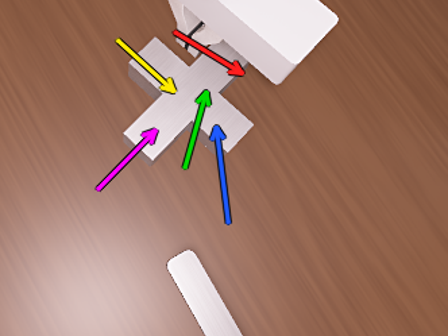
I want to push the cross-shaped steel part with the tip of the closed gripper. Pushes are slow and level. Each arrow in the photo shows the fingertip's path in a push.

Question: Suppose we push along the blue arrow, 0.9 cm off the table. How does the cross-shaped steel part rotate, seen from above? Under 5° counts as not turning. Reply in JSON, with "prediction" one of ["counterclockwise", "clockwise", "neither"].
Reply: {"prediction": "counterclockwise"}
